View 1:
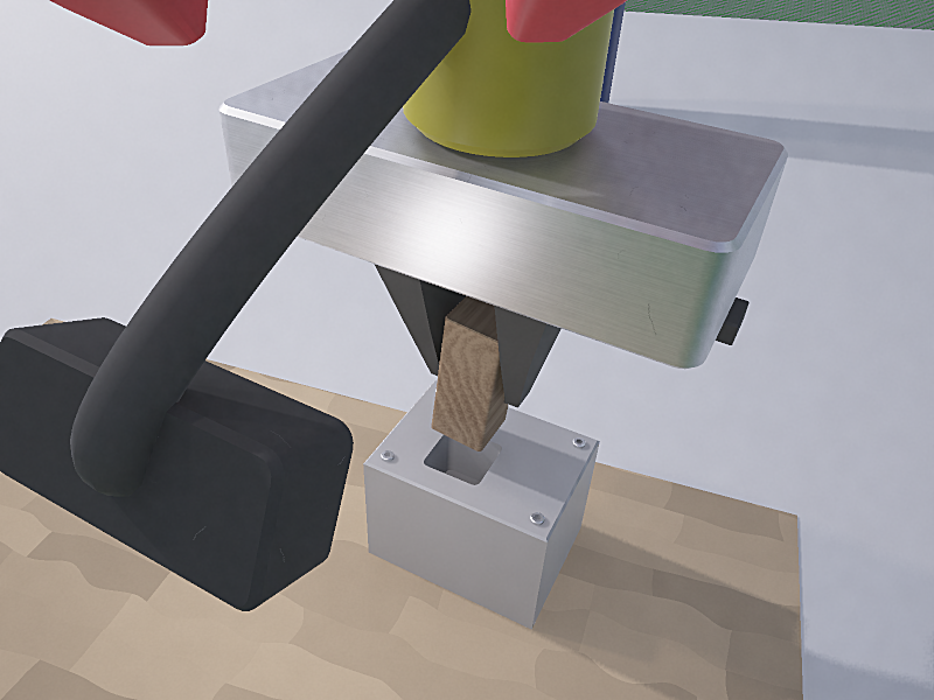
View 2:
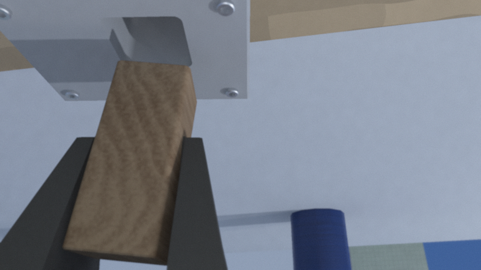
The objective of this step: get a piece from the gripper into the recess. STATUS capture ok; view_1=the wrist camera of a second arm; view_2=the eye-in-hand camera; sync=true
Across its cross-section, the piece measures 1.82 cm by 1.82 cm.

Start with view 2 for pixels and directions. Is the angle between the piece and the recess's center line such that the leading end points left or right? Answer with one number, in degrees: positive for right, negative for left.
5
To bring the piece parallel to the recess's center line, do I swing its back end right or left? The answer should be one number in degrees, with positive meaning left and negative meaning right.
-5
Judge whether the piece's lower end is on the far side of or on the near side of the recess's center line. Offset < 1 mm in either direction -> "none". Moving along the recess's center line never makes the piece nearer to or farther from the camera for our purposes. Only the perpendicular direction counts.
Far side
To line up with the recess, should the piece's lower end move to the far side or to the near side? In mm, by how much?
5.8 mm to the near side
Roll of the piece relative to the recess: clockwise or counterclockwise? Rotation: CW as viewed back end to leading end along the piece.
Clockwise
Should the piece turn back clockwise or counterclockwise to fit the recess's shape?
counterclockwise
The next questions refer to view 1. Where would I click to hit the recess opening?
(463, 454)
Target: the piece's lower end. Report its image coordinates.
(468, 423)
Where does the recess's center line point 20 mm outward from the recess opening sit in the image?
(466, 408)
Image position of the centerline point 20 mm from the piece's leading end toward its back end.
(476, 377)
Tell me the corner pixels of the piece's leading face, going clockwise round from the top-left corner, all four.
(457, 394), (506, 418), (480, 453), (429, 428)
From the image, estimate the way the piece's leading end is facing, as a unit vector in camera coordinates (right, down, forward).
[-0.12, 0.75, 0.65]
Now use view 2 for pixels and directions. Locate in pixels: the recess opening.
(149, 44)
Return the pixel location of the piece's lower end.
(160, 83)
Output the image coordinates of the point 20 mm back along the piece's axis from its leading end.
(144, 152)
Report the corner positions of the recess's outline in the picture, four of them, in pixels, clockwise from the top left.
(97, 17), (181, 16), (193, 67), (124, 68)
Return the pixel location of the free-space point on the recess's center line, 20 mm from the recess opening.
(140, 112)
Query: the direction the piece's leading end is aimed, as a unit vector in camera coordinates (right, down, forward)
[0.09, -0.90, 0.43]
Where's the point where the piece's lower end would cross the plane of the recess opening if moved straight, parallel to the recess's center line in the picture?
(162, 60)
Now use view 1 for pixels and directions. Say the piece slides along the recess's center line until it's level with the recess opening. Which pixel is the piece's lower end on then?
(467, 439)
